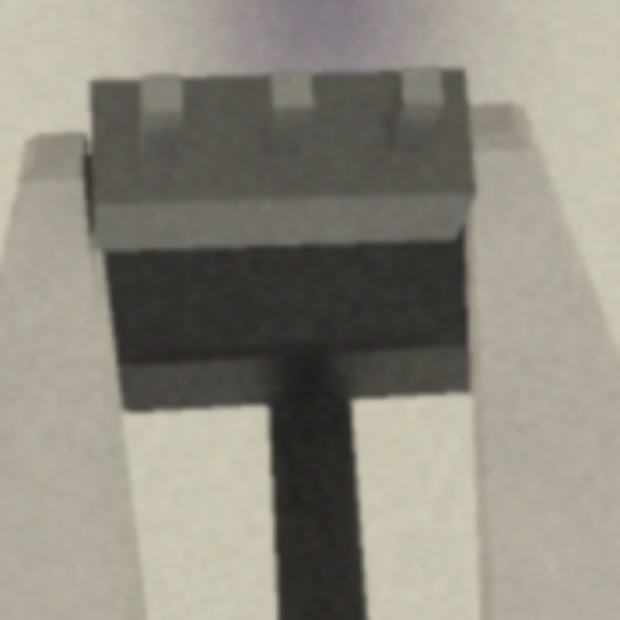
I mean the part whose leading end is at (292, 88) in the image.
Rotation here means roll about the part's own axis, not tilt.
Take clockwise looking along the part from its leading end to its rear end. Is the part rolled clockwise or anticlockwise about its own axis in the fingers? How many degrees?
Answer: 0 degrees
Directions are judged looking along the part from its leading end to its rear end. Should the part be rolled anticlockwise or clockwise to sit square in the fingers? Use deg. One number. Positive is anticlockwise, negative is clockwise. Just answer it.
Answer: 0
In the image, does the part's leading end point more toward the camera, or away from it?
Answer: Toward
